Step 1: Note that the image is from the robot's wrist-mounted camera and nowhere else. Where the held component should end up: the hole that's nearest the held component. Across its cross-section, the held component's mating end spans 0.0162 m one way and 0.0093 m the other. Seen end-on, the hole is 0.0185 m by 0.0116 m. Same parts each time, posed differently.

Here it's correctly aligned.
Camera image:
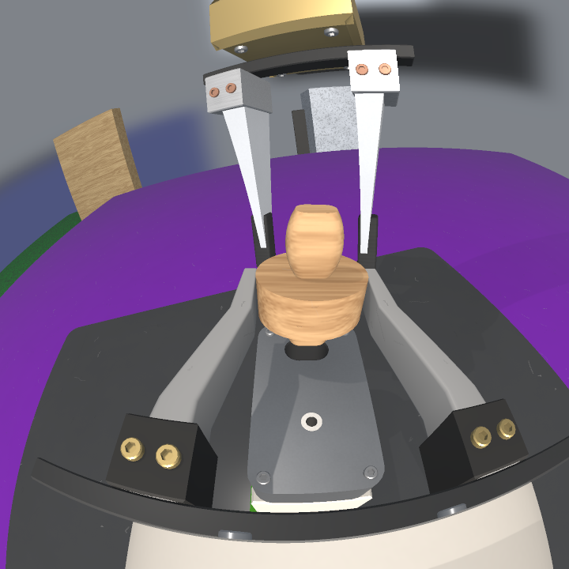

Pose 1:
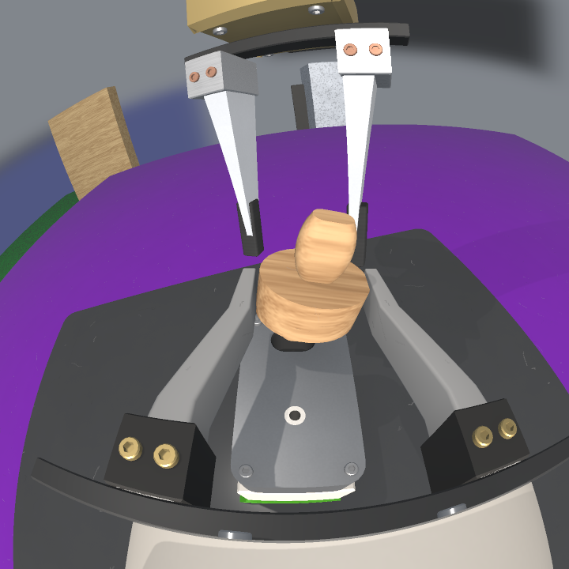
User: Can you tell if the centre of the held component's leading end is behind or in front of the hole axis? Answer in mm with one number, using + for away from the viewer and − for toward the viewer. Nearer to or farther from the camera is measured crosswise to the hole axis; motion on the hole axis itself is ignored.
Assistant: +1

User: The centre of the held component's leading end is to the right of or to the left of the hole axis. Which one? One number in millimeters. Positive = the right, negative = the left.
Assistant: +2

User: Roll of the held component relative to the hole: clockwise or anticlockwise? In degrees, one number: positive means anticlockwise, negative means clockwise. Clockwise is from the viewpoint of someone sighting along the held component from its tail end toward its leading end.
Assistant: 0.0

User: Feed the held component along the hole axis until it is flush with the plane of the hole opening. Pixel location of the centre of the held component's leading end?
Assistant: (298, 338)

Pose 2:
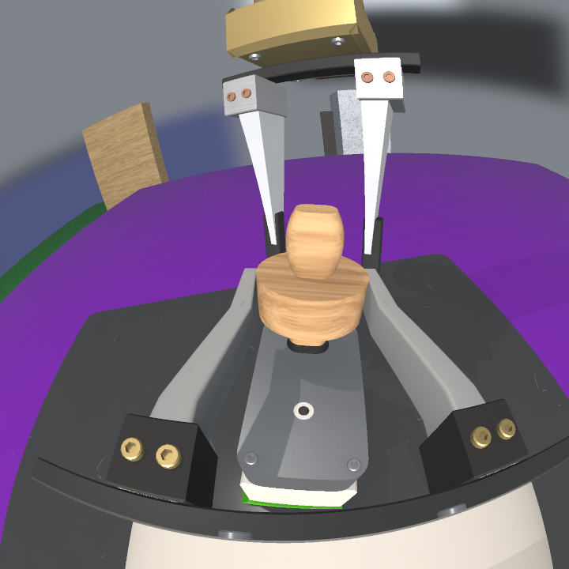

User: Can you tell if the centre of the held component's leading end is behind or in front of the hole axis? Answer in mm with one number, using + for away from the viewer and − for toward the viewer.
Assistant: -6

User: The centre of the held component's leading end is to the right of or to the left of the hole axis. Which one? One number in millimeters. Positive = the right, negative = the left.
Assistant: 0

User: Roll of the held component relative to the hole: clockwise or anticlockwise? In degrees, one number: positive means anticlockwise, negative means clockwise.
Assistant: -0.7

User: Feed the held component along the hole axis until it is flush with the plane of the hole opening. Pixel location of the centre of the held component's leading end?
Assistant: (306, 352)

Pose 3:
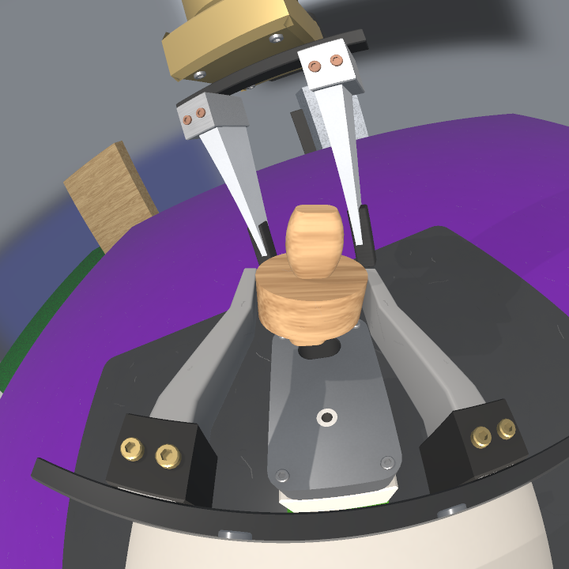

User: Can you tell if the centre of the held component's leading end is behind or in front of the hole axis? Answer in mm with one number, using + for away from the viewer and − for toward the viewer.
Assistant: -2

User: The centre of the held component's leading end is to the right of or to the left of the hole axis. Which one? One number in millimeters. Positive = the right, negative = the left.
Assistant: -4

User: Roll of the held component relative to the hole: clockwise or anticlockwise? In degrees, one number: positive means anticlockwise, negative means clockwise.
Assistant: +3.9

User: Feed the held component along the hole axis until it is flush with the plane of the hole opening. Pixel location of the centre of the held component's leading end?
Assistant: (310, 351)

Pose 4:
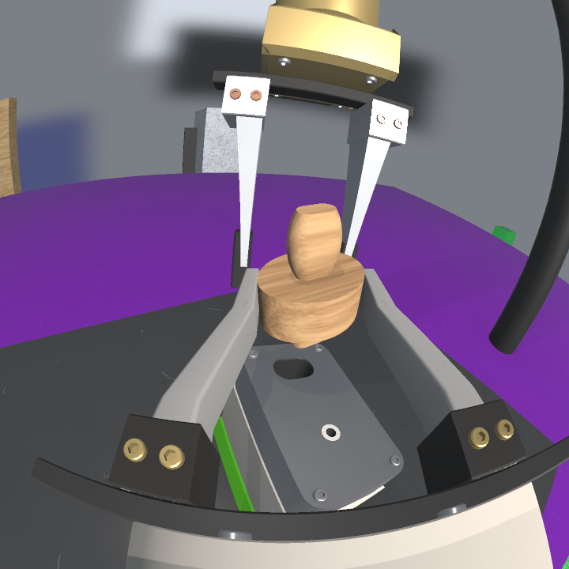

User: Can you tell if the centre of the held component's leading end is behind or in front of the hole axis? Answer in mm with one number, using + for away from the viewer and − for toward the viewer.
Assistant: +3

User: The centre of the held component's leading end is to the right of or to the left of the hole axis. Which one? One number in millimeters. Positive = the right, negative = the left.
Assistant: +1

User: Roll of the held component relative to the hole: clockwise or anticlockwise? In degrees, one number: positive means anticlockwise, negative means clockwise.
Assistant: +3.0

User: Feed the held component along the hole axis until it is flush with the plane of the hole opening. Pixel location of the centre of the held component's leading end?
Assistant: (296, 364)

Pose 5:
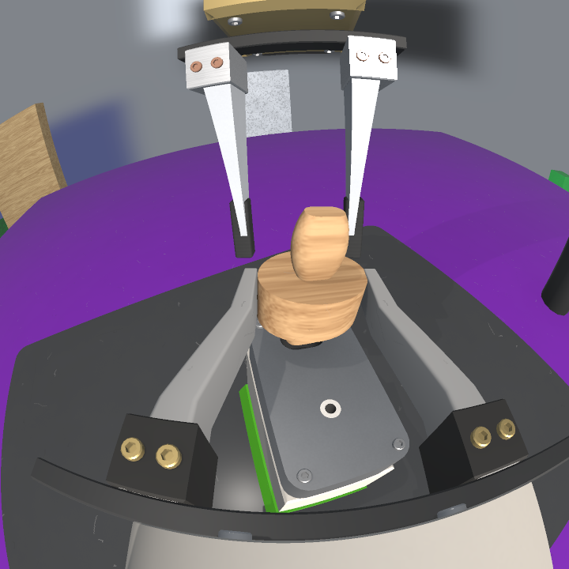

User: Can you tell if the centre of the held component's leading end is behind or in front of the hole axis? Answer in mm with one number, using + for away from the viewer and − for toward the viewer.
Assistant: -1

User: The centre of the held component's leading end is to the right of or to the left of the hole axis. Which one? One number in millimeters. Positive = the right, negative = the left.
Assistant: 0

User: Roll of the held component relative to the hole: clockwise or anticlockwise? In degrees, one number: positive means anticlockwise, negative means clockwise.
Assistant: 0.0

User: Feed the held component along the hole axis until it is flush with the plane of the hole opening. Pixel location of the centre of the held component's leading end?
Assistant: (302, 338)

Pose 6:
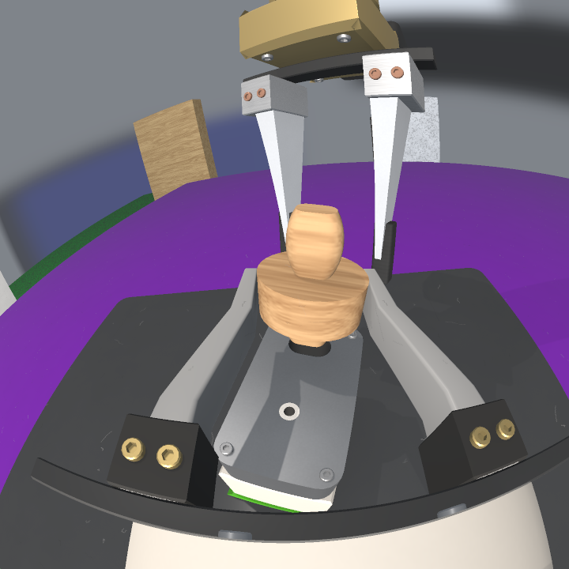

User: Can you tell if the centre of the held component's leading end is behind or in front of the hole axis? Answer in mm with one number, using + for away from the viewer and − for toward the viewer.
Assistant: -4

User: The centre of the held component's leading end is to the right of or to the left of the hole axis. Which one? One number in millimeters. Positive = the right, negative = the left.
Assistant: -1

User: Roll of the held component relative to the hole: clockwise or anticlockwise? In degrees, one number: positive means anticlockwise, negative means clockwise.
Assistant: +1.2

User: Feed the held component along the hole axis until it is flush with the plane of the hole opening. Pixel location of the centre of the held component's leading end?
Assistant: (307, 351)

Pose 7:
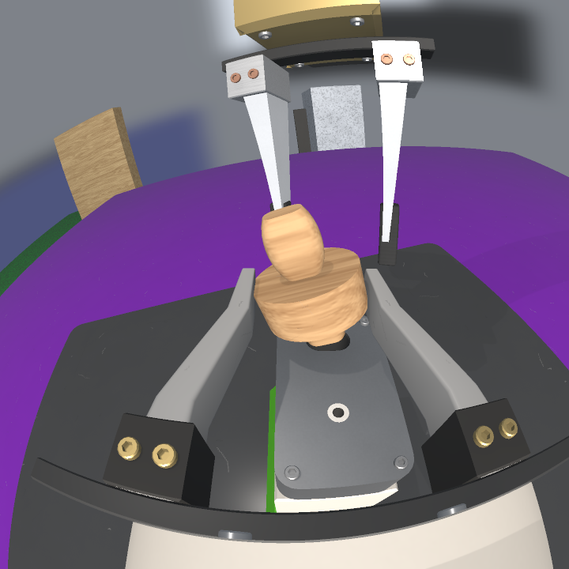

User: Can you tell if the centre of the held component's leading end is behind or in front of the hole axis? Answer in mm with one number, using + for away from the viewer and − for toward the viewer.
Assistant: -2

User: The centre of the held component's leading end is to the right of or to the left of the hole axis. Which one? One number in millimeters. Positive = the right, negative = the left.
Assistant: -1

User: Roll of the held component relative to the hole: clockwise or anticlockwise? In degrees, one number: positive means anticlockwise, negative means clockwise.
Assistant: -2.5

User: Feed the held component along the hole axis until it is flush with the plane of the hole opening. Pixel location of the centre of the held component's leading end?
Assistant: (325, 342)
